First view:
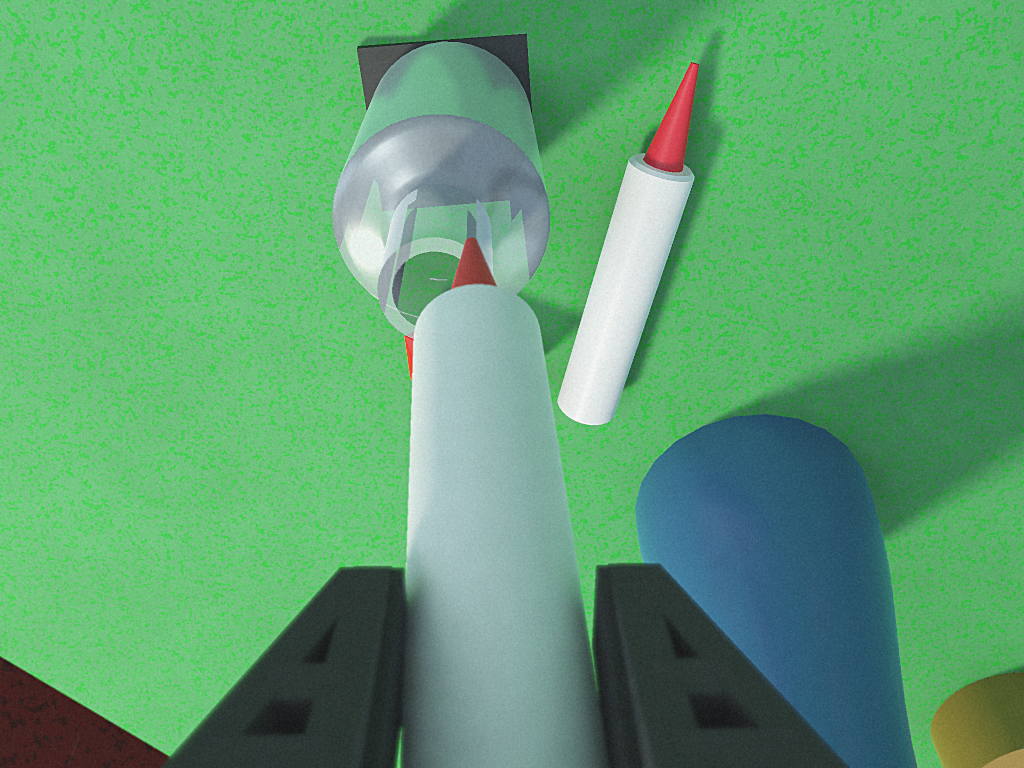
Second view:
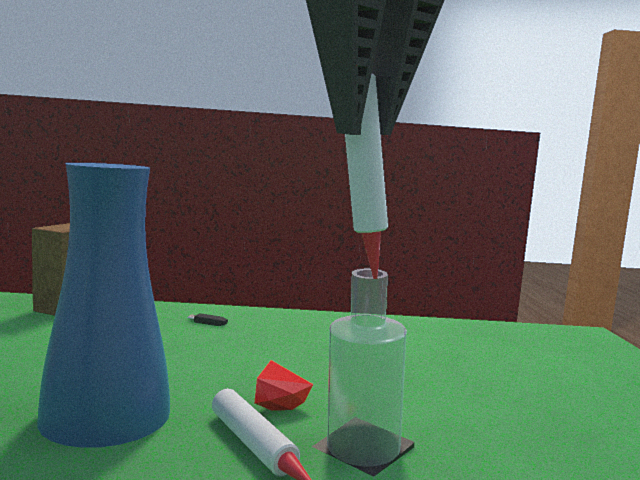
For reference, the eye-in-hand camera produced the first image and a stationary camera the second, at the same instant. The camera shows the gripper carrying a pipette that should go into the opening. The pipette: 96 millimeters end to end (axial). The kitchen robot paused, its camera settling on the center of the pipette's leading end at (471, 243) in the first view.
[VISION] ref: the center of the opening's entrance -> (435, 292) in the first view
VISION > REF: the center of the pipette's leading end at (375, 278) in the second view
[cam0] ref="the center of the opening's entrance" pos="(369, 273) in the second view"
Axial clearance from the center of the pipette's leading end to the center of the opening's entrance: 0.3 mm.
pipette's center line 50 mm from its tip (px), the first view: (485, 472)
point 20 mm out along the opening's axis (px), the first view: (429, 354)
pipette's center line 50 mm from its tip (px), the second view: (366, 175)
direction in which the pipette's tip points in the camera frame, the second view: [0.10, 0.98, 0.16]
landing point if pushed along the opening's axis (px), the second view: (375, 279)
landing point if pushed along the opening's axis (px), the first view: (471, 242)
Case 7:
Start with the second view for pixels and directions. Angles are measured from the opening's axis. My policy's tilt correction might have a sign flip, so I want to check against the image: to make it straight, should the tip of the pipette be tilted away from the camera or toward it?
The tip should be tilted away from the camera.
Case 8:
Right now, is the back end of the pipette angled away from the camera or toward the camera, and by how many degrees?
Away from the camera, 3 degrees
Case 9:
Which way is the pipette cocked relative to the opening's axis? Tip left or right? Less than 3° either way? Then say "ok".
right
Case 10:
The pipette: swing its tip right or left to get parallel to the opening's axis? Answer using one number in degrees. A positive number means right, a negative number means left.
-7
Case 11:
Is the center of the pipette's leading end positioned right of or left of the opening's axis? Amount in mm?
right, 3 mm
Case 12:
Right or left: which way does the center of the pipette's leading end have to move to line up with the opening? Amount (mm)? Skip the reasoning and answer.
left, 3 mm
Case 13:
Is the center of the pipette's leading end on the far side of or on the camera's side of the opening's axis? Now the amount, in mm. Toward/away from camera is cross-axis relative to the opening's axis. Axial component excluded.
camera's side, 10 mm
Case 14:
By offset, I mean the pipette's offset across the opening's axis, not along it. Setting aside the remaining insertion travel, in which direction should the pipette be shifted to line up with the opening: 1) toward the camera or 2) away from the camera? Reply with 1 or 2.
2
